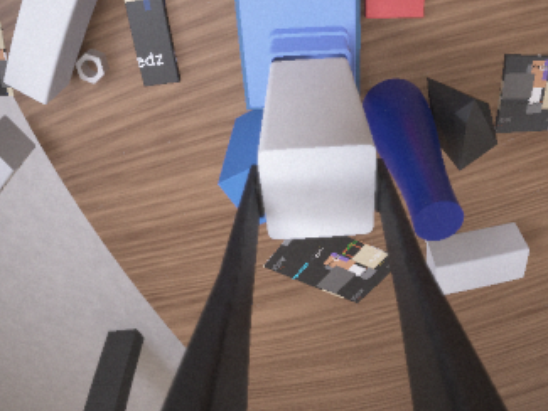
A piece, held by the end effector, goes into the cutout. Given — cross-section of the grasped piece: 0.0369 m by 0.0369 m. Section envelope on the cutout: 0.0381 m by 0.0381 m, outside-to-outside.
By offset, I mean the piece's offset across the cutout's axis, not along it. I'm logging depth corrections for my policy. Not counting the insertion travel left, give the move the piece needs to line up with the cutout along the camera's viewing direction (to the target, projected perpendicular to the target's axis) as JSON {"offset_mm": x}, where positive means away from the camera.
{"offset_mm": 2}
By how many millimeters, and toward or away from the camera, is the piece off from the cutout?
2 mm toward the camera.
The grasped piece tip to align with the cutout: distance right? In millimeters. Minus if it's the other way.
0
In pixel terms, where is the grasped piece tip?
(310, 95)
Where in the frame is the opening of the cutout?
(310, 89)
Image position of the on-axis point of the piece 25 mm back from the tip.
(312, 118)
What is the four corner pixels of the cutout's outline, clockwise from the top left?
(270, 56), (347, 53), (348, 121), (276, 124)
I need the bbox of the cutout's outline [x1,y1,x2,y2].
[270, 53, 348, 124]
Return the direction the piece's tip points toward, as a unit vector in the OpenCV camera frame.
[-0.05, -0.52, 0.85]
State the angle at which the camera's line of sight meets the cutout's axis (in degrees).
23.4
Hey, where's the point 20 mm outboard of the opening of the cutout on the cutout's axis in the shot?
(311, 106)
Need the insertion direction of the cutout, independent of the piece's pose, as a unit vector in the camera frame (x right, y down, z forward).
[-0.03, -0.52, 0.85]
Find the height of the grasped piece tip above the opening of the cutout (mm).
10
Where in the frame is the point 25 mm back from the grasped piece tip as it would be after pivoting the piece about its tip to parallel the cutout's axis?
(312, 118)
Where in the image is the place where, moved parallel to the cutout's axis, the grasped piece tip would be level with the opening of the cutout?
(310, 86)
